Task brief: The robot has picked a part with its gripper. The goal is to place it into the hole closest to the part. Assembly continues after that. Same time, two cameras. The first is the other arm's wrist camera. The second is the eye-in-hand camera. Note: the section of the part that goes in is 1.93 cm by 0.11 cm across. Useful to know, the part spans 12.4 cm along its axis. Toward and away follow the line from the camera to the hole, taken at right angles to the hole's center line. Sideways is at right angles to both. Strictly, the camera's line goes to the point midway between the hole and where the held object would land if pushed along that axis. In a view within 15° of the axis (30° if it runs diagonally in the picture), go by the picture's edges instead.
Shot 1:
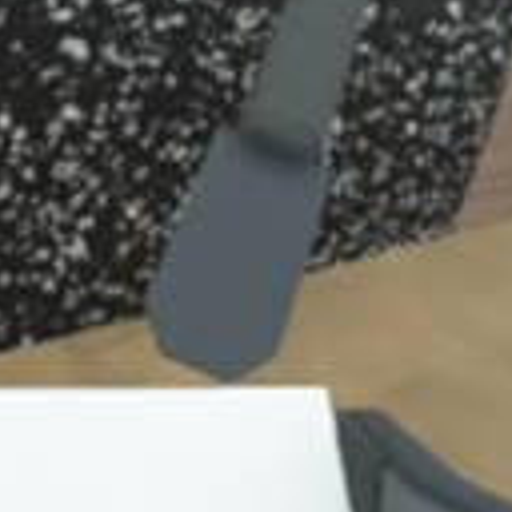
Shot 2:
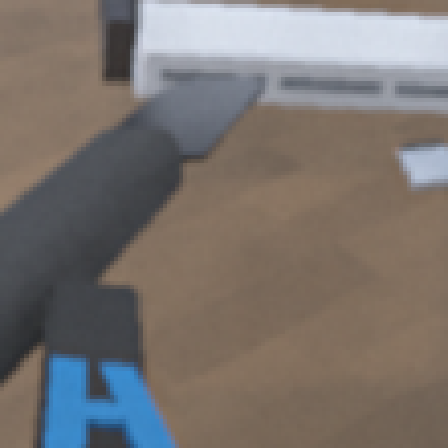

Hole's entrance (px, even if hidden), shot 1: (204, 413)
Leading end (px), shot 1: (195, 368)
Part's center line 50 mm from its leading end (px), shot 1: (277, 145)
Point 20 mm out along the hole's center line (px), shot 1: (190, 304)
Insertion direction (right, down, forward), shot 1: [0.00, 0.69, -0.72]
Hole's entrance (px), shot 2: (214, 79)
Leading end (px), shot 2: (223, 78)
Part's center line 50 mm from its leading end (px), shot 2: (137, 162)
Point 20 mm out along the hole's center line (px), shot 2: (225, 114)
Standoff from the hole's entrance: 6.0 mm
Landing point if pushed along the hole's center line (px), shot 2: (219, 68)
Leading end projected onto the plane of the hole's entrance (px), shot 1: (200, 402)
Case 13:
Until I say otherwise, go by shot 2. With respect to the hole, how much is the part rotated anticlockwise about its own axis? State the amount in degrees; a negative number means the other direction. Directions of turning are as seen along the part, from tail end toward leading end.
12
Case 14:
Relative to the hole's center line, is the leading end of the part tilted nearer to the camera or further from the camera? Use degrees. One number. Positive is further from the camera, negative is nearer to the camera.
9
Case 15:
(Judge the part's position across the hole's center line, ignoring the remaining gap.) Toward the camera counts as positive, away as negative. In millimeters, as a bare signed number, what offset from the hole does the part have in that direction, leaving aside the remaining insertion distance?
1.7
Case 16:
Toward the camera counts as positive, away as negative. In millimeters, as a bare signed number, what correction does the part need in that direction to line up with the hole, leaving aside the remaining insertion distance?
-1.7
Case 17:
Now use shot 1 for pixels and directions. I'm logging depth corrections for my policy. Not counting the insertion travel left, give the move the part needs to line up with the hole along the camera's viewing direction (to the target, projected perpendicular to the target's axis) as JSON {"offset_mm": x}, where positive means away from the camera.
{"offset_mm": 2.3}
